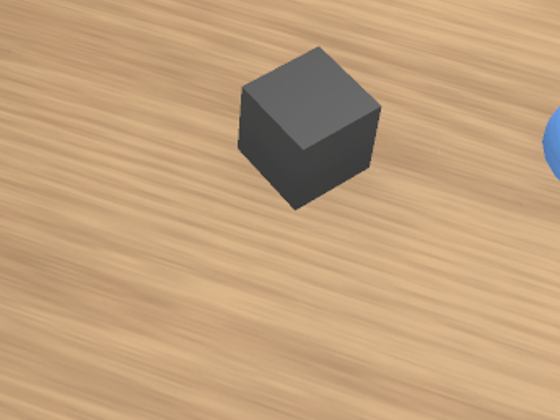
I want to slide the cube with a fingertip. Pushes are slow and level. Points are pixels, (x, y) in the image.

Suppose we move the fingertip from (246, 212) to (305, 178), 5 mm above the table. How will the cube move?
It slides, and turns counterclockwise by about 30° (seen from above).
